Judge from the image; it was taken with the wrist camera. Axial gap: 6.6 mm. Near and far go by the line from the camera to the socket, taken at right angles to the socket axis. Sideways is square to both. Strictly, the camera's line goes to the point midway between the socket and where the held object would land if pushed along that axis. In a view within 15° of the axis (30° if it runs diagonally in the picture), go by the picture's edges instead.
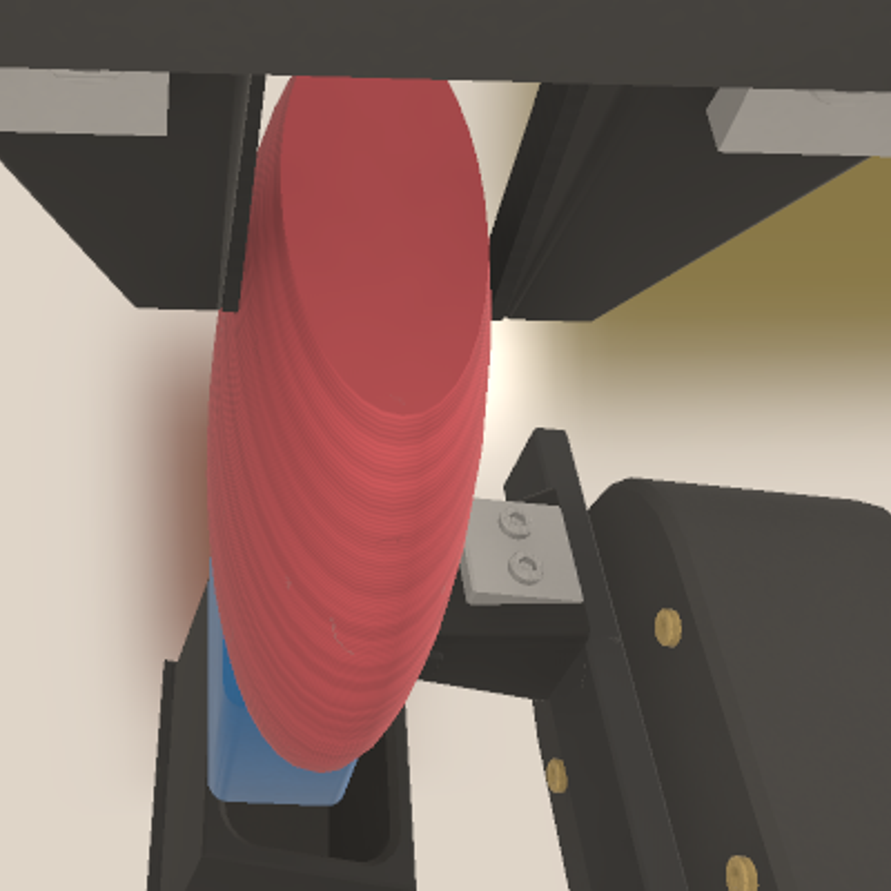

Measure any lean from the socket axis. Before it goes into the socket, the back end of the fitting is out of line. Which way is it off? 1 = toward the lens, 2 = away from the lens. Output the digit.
1
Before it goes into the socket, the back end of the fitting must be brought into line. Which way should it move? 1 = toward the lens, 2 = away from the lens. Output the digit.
2
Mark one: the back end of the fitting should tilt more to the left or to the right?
right
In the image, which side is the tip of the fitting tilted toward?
Right
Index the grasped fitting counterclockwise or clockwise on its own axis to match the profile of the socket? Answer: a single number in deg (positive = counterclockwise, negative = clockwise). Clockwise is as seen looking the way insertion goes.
-4
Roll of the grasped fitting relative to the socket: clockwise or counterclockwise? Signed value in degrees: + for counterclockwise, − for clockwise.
4
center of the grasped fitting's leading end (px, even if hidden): [272, 676]
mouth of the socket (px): [309, 710]
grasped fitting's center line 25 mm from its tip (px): [292, 589]
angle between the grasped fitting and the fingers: 0 deg
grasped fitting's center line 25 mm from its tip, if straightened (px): [325, 562]
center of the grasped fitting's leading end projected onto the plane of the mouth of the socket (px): [260, 702]
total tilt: 12 deg
